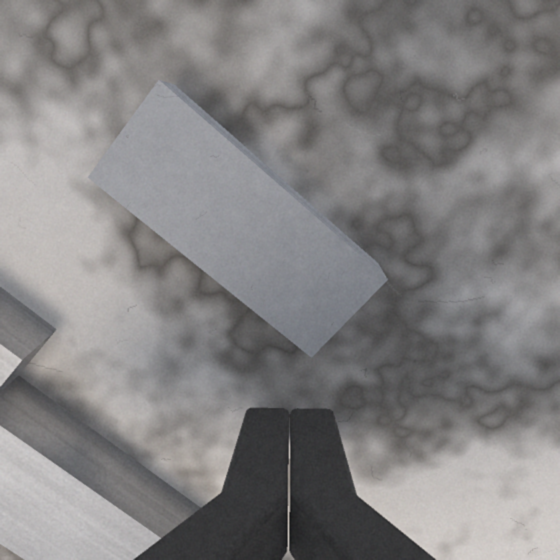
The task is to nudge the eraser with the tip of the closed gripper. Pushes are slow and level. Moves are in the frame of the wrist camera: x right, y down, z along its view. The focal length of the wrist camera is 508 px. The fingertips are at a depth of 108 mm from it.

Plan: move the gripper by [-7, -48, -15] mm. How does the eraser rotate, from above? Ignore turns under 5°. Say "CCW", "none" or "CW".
CCW

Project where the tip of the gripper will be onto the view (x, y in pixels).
[252, 196]

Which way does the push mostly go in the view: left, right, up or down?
up

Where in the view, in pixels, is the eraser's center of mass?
[244, 223]
